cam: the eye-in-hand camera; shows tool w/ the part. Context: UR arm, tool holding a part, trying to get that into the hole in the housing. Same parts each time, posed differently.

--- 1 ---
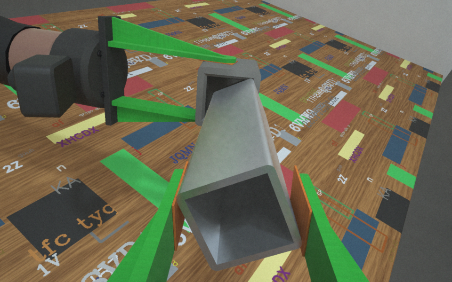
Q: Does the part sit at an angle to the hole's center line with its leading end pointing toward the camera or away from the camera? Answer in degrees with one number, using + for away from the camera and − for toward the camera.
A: 3
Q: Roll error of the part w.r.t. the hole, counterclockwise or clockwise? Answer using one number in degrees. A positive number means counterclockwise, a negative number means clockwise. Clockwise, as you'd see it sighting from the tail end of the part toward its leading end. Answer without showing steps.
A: 27
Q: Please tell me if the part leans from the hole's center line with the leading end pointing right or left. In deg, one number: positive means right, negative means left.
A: 0
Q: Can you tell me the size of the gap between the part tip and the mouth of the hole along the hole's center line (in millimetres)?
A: 3.4 mm

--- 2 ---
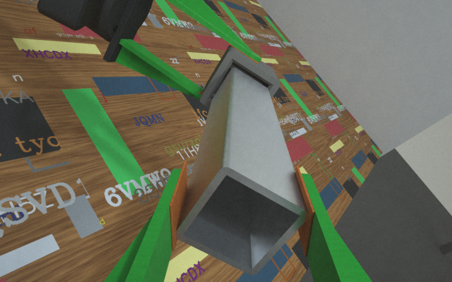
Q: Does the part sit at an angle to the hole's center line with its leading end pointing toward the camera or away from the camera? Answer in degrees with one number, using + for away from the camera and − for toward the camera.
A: 0
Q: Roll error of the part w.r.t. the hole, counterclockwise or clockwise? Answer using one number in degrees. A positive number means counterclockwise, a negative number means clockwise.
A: 0
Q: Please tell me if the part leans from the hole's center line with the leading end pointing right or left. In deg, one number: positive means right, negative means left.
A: 0
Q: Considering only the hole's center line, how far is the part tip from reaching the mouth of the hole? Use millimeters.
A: Unclear from this far: about 1 to 25 mm. A closer look would settle it.

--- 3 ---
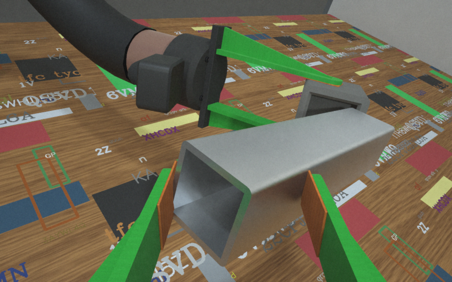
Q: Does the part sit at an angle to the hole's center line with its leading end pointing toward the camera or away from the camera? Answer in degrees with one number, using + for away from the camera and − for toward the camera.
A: 15
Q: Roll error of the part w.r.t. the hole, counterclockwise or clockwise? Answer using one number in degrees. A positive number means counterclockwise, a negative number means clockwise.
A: -6
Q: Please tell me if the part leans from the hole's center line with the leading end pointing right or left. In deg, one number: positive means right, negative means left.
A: 23
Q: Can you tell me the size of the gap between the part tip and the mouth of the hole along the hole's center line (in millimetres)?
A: 16.7 mm
